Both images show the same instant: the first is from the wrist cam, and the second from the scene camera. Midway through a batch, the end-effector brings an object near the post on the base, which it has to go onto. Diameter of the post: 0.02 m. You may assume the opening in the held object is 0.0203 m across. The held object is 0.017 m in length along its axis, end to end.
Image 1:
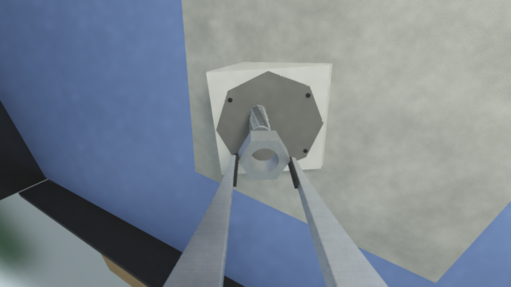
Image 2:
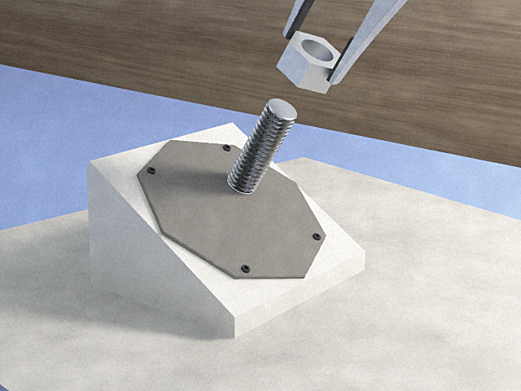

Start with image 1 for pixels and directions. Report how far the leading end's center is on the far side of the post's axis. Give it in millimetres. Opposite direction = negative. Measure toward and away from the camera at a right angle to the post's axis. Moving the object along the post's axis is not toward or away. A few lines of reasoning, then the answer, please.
Image 1: leading end at (263, 149), post at (260, 136)
Image 2: leading end at (304, 74), post at (282, 108)
Let g be the gap along the axis, d the offset away from image 1's camera, and s the offset to the right in image 1
s ≈ 0.7 mm
In image 1 it looks 10.2 mm out along the axis: 0.43 g + 0.9 d = 10.2
In image 2 it looks 23.0 mm out along the axis: 0.87 g - 0.45 d - 0.2 s = 23.0
Solving: g = 26.0 mm, d = -1.1 mm
Answer: -1.1
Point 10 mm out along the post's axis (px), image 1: (261, 141)
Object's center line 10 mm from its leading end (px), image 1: (263, 156)
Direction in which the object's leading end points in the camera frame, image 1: [-0.03, -0.45, 0.89]
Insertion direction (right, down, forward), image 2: [-0.41, 0.72, 0.56]
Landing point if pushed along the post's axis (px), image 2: (284, 108)
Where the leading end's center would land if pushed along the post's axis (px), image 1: (261, 135)
